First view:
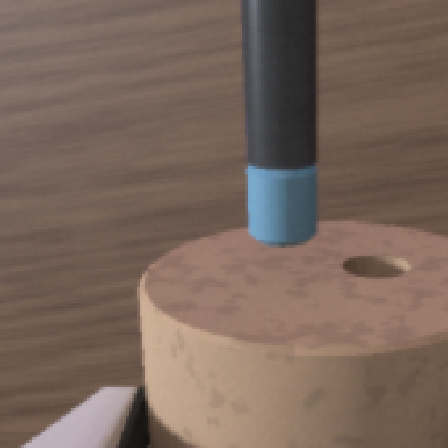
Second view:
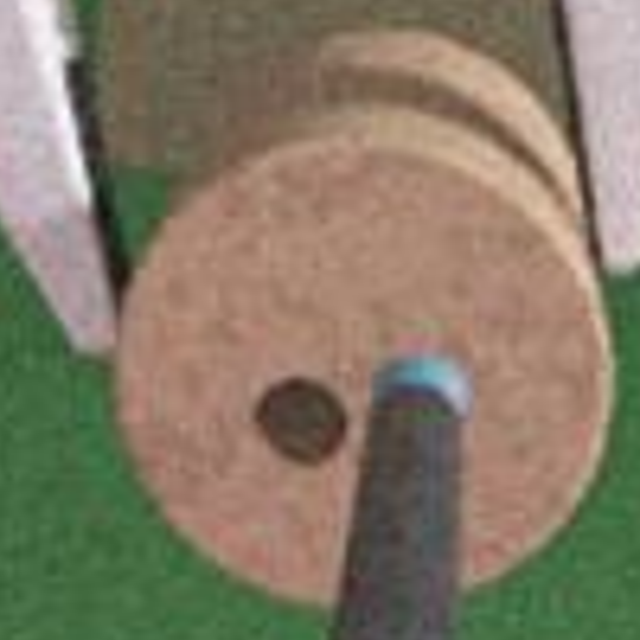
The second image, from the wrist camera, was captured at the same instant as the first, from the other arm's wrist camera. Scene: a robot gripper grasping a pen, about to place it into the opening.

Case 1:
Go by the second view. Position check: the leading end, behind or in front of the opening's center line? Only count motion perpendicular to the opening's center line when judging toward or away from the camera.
in front

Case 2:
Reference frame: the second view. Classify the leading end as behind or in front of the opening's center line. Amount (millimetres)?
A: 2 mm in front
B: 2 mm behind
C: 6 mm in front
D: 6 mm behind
C

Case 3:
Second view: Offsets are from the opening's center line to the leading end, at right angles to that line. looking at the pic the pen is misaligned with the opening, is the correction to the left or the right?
to the left

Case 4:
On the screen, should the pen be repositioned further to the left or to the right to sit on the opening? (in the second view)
It should be repositioned further to the left.

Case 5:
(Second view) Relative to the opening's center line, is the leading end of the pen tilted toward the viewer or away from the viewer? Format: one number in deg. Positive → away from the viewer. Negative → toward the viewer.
1
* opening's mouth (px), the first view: (376,266)
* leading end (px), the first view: (283,238)
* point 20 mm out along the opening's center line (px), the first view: (379,118)
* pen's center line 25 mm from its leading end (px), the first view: (279,41)
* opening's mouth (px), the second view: (299,423)
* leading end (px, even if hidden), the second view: (418,395)
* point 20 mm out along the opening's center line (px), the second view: (283,496)
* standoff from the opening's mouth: 5 mm
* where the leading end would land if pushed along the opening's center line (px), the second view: (419,380)
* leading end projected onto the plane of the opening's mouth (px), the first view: (284,272)
